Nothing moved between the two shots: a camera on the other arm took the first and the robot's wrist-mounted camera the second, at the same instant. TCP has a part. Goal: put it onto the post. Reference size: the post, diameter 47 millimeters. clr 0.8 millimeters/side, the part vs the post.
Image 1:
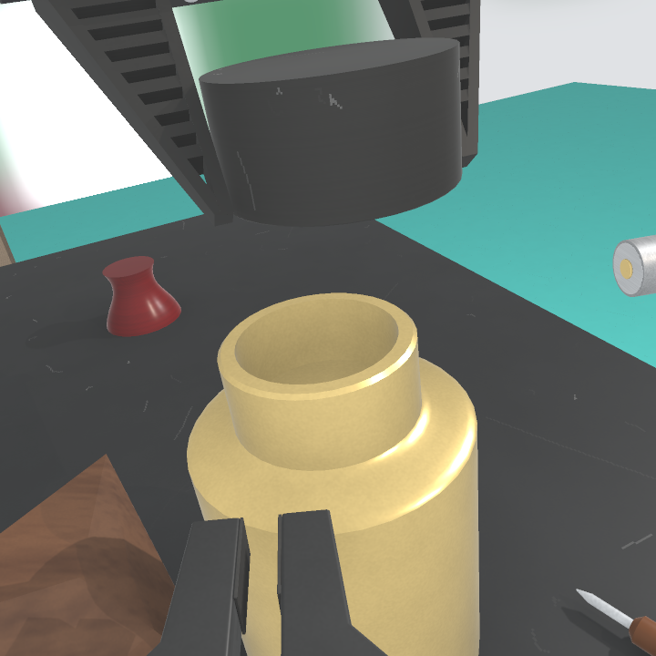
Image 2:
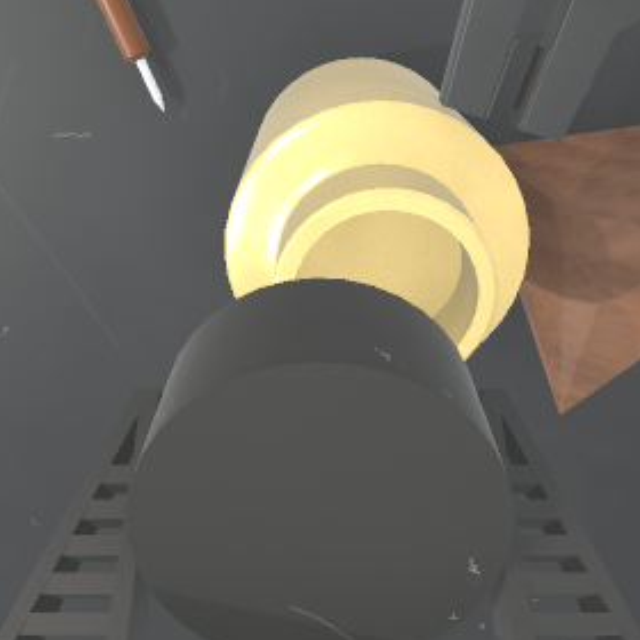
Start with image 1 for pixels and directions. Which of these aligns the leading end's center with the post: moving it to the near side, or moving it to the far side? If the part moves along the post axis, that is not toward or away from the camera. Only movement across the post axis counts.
near side

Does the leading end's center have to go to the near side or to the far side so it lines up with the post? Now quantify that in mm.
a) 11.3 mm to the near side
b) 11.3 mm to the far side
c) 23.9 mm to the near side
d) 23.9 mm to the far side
a
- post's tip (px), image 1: (316, 336)
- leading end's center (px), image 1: (342, 184)
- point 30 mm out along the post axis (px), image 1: (296, 214)
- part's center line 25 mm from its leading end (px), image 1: (328, 65)
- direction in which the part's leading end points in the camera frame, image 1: [0.13, 0.86, 0.49]
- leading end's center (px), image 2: (320, 418)
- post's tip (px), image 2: (385, 298)
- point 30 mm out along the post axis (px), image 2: (400, 374)
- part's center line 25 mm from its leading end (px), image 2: (320, 524)
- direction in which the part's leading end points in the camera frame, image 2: [0.00, -0.37, 0.93]
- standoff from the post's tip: 31.6 mm
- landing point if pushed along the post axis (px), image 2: (320, 331)
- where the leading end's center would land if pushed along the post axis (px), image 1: (357, 308)
